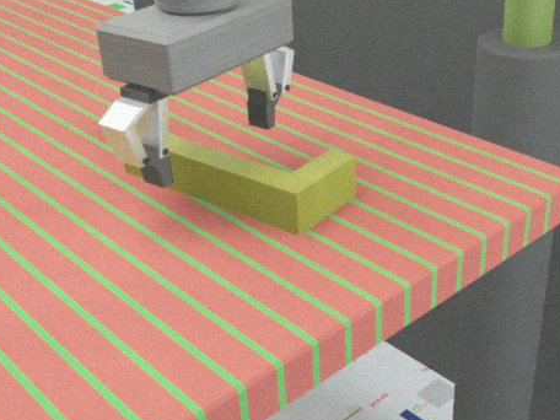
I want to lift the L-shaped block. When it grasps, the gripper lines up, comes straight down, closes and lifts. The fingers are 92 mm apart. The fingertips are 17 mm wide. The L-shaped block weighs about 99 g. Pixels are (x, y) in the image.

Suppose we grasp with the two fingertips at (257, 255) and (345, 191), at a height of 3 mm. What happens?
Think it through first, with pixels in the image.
Way in: a finger hits the L-shaped block at (353, 158).
Answer: A finger hits the L-shaped block on the way in.
